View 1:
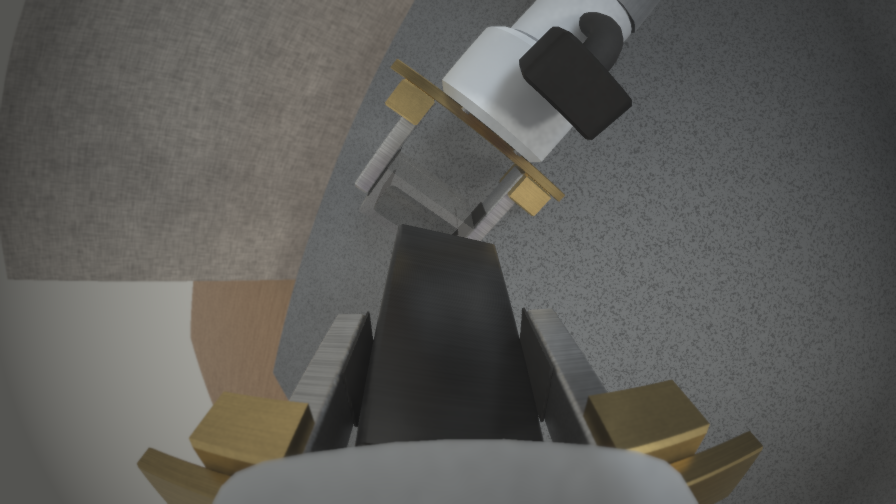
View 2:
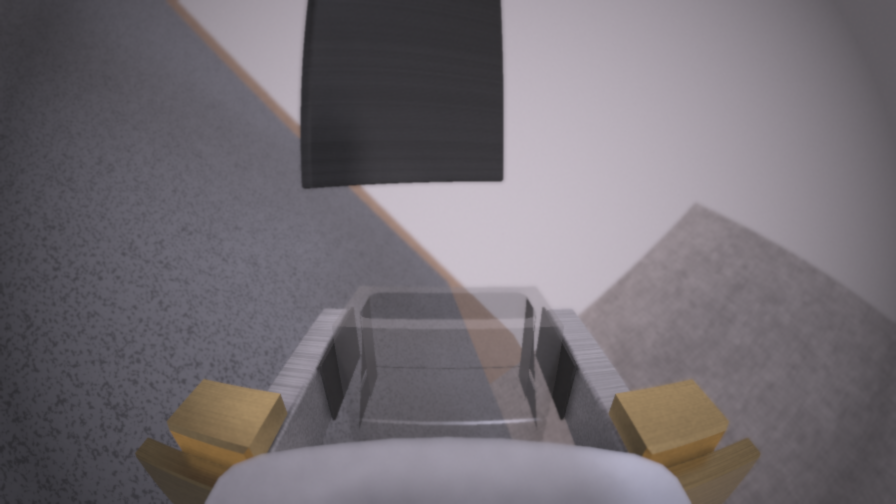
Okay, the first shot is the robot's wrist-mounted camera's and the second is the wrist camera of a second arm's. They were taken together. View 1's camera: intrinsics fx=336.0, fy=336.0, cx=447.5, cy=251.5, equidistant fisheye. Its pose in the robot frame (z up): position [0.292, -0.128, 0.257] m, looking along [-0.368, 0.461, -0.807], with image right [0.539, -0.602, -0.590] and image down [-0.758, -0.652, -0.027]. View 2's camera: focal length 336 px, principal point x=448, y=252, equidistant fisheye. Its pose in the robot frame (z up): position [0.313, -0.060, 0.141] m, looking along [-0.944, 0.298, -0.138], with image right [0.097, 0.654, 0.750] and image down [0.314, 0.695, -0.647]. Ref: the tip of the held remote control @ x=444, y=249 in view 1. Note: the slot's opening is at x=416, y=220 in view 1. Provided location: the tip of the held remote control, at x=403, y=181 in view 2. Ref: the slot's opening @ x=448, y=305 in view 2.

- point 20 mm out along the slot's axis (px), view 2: x=448, y=235
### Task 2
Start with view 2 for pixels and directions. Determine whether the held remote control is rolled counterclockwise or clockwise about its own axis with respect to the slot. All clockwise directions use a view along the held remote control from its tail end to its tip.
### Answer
counterclockwise
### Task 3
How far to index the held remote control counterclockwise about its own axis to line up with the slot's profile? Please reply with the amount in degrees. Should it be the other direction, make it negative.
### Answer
-24
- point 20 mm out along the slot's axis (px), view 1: x=414, y=237
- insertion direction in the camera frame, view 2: [0.00, 0.97, 0.25]
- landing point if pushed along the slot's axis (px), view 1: x=443, y=216
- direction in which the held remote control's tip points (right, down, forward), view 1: [-0.02, -0.52, 0.85]
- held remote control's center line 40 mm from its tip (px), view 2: x=404, y=18
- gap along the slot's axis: 0.0347 m
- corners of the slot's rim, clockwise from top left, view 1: x=390, y=182, x=461, y=231, x=440, y=254, x=371, y=209
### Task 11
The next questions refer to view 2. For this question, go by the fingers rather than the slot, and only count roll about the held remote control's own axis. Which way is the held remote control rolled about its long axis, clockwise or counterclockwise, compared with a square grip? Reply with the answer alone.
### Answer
clockwise
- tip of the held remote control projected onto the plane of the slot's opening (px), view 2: x=407, y=321
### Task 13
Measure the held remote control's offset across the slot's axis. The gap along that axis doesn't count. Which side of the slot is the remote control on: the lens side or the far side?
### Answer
the lens side
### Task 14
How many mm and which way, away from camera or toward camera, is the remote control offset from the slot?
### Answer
10.1 mm toward the camera.
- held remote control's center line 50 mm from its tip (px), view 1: x=446, y=326
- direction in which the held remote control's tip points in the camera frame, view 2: [0.00, 0.97, 0.25]
